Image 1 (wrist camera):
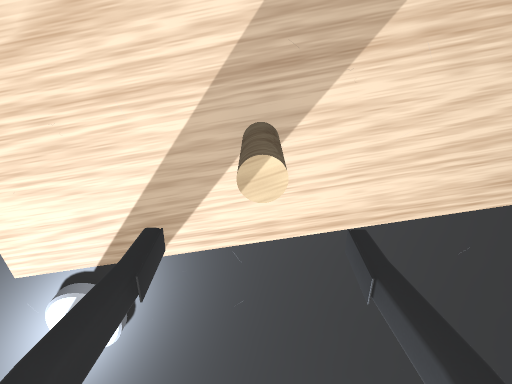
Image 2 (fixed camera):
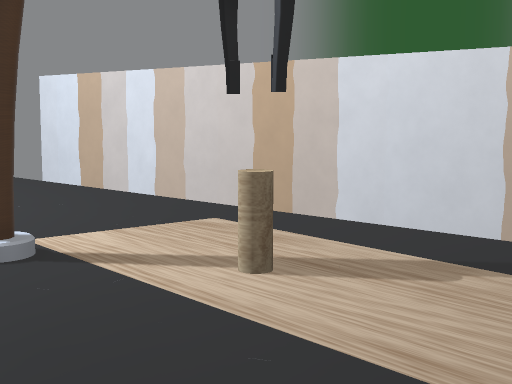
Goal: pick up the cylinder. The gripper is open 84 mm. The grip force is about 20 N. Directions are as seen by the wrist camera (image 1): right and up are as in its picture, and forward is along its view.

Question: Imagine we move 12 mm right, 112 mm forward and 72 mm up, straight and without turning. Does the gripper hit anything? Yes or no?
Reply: No

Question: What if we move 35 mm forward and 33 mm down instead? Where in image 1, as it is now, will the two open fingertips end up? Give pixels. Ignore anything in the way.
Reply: [181, 288] and [329, 290]

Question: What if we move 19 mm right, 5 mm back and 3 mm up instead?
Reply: [204, 233] and [393, 234]

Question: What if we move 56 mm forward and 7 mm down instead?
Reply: [189, 237] and [321, 239]

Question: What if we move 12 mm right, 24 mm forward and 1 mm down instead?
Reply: [198, 234] and [355, 235]
